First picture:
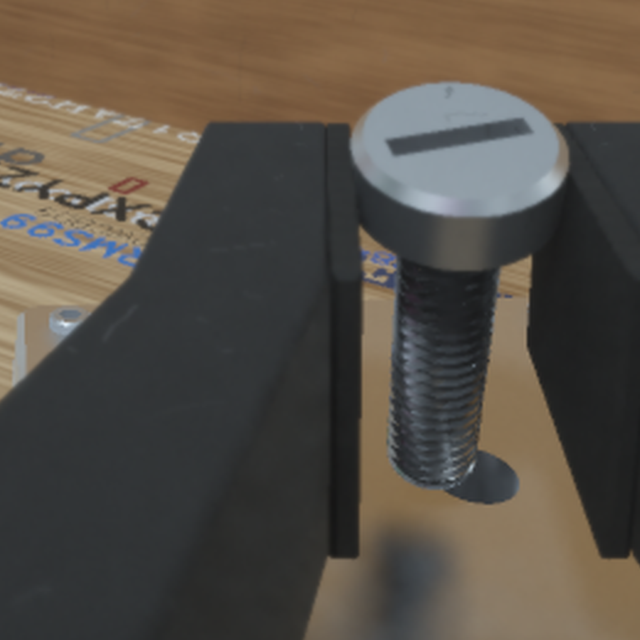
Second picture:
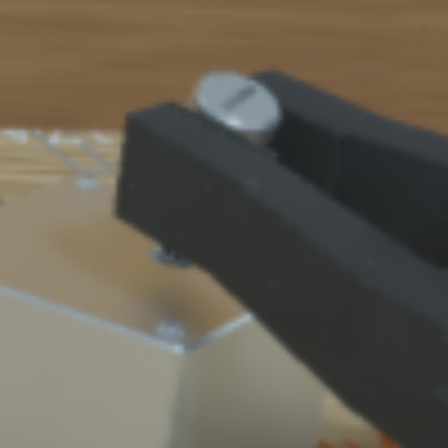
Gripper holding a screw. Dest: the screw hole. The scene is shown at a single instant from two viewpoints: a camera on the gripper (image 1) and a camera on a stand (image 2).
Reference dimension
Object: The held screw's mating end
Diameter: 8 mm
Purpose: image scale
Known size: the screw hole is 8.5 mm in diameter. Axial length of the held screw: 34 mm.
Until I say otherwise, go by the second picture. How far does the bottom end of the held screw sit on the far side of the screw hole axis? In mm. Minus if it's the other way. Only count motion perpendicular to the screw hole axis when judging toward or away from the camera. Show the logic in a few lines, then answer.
The second picture: tip at (176, 247), screw hole at (174, 259)
The first picture: tip at (431, 452), screw hole at (473, 474)
Let g be the gap along the axis, d the offset away from the second picture's camera, and s the offset to the right in the second picture
s ≈ 0.0 mm
In the second picture it looks 2.1 mm out along the axis: 0.95 g + 0.32 d = 2.1
In the first picture it looks -3.9 mm across the axis (right is positive): 0.59 d + 0.81 s = -3.9
Solving: g = 4.4 mm, d = -6.6 mm
Final answer: -6.6
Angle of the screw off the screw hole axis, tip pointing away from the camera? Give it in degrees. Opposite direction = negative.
+18
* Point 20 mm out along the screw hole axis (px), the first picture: (508, 274)
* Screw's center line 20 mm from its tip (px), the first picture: (446, 285)
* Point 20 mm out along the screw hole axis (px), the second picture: (191, 153)
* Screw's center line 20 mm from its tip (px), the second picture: (212, 161)
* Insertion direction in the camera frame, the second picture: [-0.11, 0.96, 0.25]
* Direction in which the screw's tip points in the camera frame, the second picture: [-0.21, 0.81, 0.55]
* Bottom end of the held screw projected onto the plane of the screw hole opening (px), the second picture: (172, 270)
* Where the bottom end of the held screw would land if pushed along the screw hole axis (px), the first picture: (423, 497)
